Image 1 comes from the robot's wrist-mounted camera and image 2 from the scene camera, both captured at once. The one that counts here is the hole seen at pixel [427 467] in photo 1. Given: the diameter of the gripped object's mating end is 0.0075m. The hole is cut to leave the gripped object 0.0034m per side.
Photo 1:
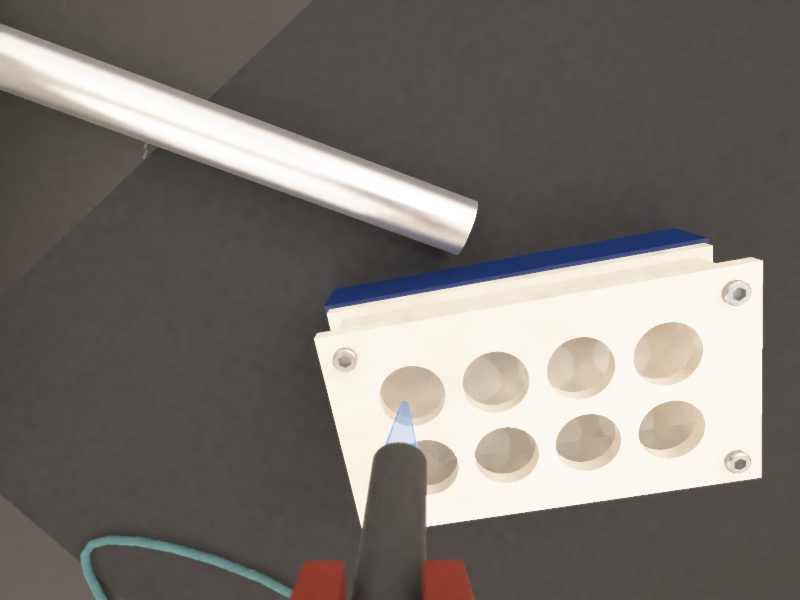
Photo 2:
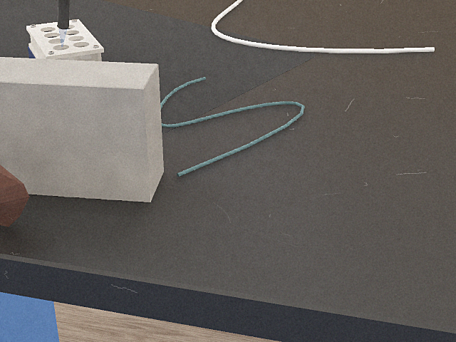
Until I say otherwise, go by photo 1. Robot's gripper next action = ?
Swing the gripped object's rear end 3° right and 8° closer to the camera, pivoting on its tip. Shift the gripped object 4.5 mm right and 16.7 mm farther from the camera. Then slide it straight in.
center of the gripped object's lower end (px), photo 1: (404, 403)
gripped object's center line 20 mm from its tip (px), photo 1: (399, 471)
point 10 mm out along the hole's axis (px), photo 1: (428, 496)
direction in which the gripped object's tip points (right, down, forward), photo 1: [0.06, -0.42, 0.91]
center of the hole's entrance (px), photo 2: (81, 44)
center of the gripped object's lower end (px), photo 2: (62, 46)
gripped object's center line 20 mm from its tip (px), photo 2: (63, 24)
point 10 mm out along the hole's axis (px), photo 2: (80, 33)
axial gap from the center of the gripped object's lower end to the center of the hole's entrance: 1.2 mm
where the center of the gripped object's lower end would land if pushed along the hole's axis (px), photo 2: (62, 47)
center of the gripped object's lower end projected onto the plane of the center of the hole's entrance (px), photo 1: (404, 401)
